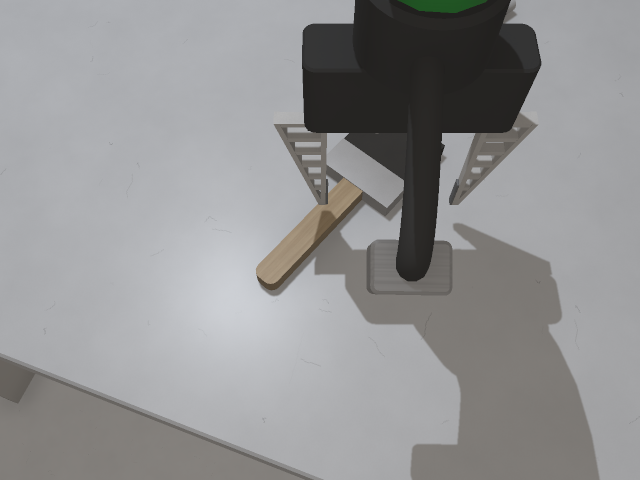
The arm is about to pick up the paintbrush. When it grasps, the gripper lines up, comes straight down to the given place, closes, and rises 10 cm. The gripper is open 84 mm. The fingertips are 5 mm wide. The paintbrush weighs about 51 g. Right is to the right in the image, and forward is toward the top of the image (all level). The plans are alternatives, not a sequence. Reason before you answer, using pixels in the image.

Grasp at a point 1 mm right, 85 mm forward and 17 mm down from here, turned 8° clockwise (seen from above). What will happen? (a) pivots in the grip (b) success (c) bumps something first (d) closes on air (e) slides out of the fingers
Open fingertips: (328, 111) and (436, 123)
Their height above the table: 7 mm
Way in: clear.
The fingers overlap it by 5 mm from their tips.
They meet a corner or a slope.
That's too steep for friction to hold.
Answer: e

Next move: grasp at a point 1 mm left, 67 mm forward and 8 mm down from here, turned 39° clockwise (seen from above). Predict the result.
Open fingertips: (337, 101) and (427, 159)
Their height above the table: 15 mm
Way in: clear.
Between the pads: nothing. They close 3 mm short of it.
Answer: The fingers miss it, and close on air.

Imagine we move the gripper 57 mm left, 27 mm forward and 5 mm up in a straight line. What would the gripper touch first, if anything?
Path of the gripper's tip: (388, 201) to (306, 164)
Height above the table: 23 mm to 28 mm
Nothing is in the way.
Answer: Nothing

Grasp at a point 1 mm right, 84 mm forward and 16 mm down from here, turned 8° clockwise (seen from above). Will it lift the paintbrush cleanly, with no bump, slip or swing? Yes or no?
Open fingertips: (328, 111) and (436, 123)
Their height above the table: 7 mm
Way in: clear.
The fingers overlap it by 5 mm from their tips.
They meet a corner or a slope.
That's too steep for friction to hold.
Answer: No

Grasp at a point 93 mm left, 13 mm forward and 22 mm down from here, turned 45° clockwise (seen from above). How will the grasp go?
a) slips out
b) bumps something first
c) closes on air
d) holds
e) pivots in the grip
Open fingertips: (219, 166) and (297, 236)
Their height above the table: 1 mm
Way in: a finger hits the paintbrush at (299, 228).
Answer: b
